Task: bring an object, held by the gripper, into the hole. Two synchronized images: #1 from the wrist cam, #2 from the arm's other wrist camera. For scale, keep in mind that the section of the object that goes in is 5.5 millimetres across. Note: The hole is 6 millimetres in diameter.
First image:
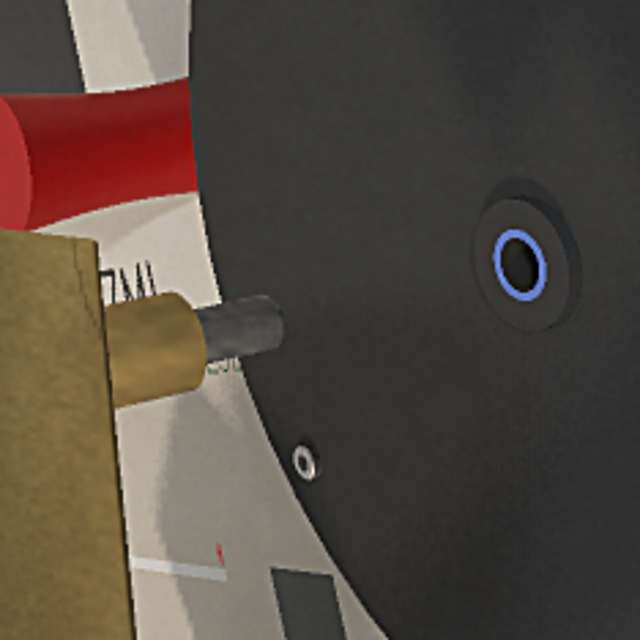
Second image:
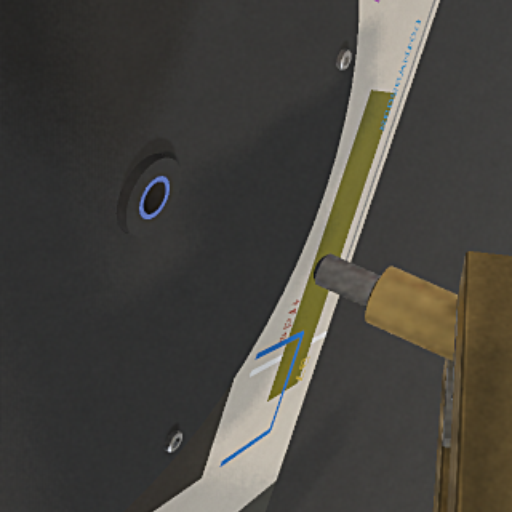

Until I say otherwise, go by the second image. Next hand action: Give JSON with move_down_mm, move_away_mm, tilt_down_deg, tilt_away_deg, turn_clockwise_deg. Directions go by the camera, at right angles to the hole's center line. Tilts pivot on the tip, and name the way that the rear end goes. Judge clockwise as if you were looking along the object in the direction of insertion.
{"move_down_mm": 0.0, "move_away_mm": 0.2, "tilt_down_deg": -1, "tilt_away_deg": 0, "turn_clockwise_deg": 0}
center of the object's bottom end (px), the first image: (273, 320)
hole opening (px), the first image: (519, 265)
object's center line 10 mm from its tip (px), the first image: (188, 339)
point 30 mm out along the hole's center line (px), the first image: (283, 316)
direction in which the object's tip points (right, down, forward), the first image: [0.91, -0.15, 0.39]
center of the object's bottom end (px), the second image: (319, 267)
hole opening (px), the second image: (154, 197)
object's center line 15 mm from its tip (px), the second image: (402, 304)
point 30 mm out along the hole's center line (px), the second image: (313, 264)
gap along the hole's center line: 31 mm
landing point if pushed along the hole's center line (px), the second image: (154, 197)
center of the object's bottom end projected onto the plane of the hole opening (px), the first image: (520, 266)
